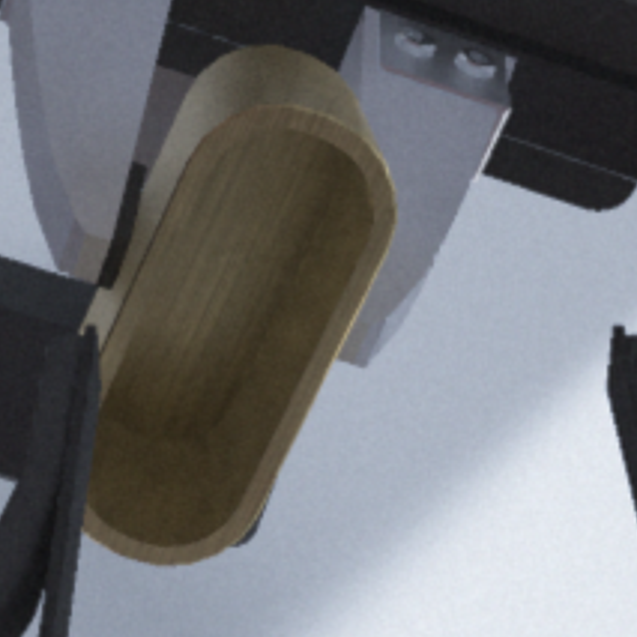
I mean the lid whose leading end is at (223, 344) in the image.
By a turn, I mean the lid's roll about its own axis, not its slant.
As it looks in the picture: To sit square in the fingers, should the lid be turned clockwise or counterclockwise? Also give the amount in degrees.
6 degrees counterclockwise
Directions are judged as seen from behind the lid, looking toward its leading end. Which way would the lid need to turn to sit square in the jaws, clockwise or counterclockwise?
Clockwise
